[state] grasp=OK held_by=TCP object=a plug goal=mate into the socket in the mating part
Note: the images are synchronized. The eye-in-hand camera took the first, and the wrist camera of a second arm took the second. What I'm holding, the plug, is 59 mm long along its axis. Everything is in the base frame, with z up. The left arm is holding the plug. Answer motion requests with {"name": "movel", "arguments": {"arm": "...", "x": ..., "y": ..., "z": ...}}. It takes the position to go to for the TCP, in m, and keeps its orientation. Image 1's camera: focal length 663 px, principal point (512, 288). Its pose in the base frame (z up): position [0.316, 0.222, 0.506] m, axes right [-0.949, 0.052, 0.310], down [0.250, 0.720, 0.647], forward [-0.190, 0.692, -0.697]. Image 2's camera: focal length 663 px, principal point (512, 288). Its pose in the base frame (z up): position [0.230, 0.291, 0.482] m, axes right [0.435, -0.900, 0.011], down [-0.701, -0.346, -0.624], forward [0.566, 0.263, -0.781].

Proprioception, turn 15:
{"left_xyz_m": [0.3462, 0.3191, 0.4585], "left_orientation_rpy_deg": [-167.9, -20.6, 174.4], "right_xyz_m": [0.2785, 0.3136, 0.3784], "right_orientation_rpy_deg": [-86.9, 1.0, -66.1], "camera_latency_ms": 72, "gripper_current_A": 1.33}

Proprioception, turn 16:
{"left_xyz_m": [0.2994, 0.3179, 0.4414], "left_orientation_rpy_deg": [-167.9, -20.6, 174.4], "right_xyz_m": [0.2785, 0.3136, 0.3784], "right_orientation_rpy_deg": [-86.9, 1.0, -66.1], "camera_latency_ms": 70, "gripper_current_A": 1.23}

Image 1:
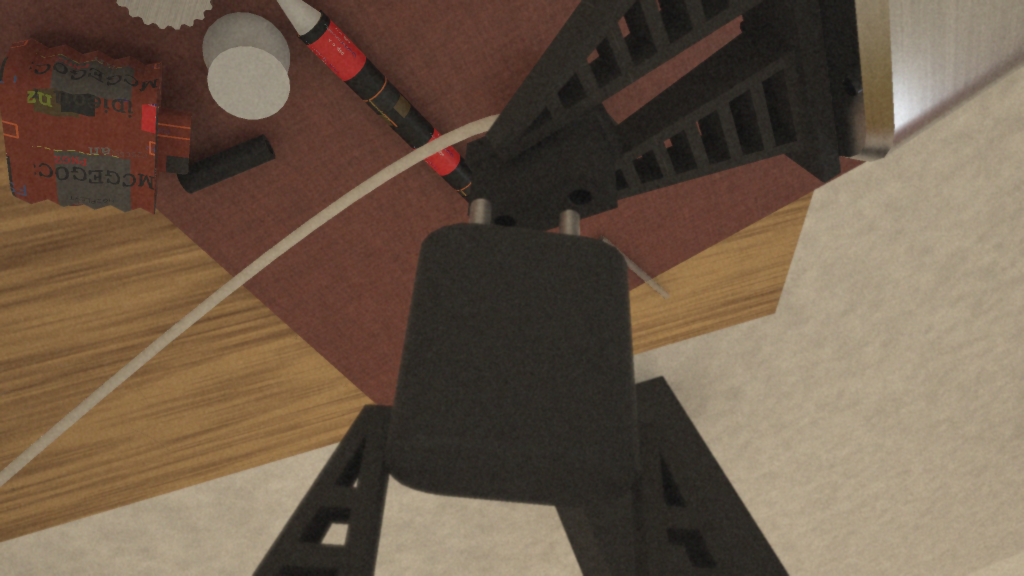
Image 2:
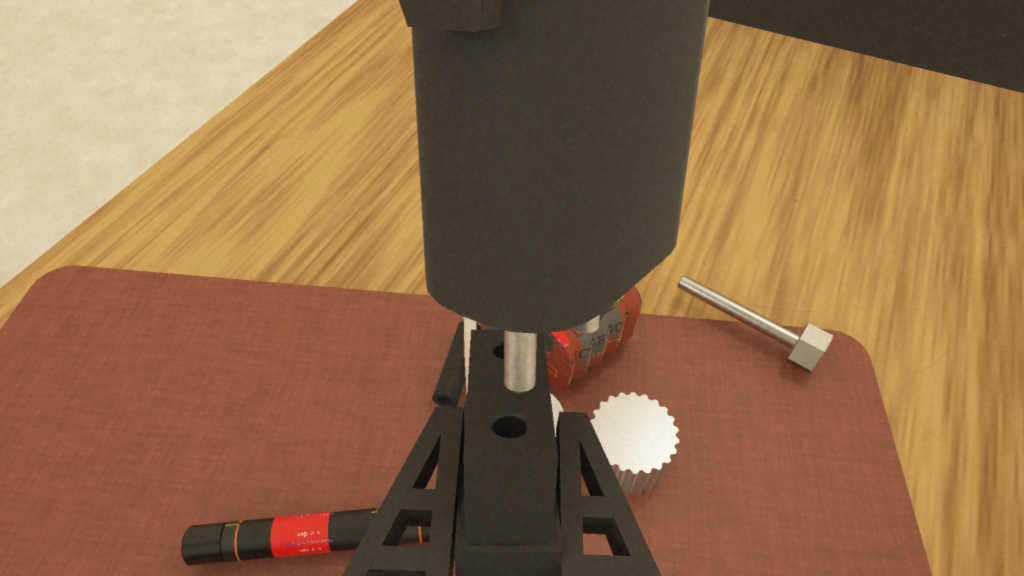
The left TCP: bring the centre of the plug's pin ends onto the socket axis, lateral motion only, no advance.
{"name": "movel", "arguments": {"arm": "left", "x": 0.2961, "y": 0.3239, "z": 0.4416}}

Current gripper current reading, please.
1.23 A
